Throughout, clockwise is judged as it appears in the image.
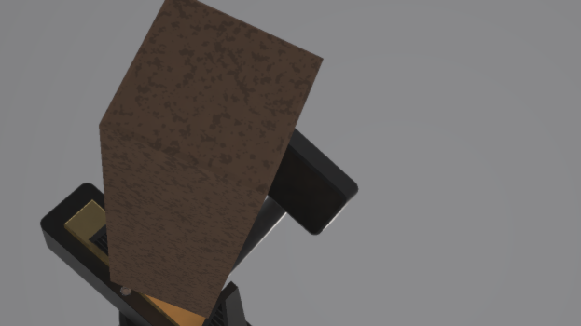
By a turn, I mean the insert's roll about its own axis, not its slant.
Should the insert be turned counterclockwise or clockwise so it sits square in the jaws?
Clockwise
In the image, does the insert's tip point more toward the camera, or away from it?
Toward
